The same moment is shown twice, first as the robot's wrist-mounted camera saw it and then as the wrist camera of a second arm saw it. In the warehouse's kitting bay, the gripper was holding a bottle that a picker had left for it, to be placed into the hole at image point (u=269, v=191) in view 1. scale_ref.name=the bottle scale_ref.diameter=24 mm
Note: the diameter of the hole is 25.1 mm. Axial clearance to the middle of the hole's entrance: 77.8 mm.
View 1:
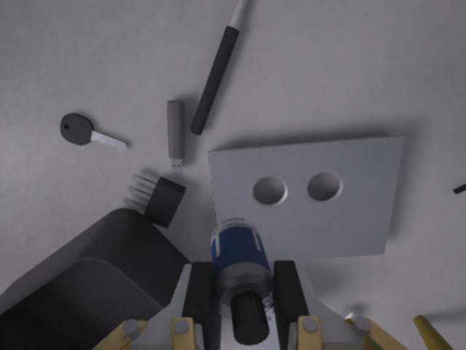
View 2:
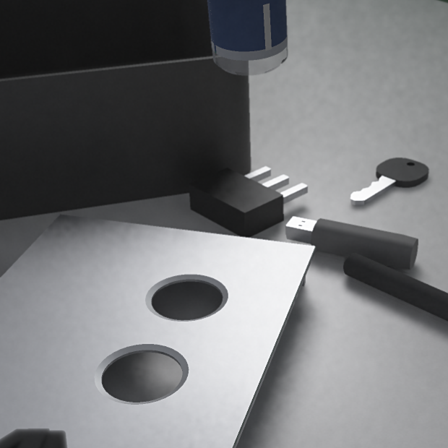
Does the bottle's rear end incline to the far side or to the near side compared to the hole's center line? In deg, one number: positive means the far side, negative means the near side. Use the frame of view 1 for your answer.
1
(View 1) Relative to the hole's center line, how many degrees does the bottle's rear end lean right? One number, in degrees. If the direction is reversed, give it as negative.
6
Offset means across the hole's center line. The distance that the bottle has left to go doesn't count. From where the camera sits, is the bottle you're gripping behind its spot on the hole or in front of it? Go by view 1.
In front
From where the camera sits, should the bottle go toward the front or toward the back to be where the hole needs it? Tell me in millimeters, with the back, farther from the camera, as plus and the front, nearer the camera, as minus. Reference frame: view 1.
+20 mm
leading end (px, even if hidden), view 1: x=234, y=236
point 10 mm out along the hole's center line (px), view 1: x=270, y=198
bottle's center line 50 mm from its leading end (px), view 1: x=250, y=328
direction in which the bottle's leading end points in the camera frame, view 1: [-0.10, -0.41, 0.91]
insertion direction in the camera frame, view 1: [0.01, -0.41, 0.91]
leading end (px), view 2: x=250, y=61
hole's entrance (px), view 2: x=186, y=296
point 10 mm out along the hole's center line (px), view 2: x=185, y=273
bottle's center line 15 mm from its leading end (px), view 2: x=247, y=16
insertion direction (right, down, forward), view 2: [0.01, 0.84, 0.54]
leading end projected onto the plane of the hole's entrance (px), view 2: x=255, y=265
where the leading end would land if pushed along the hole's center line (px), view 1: x=234, y=173
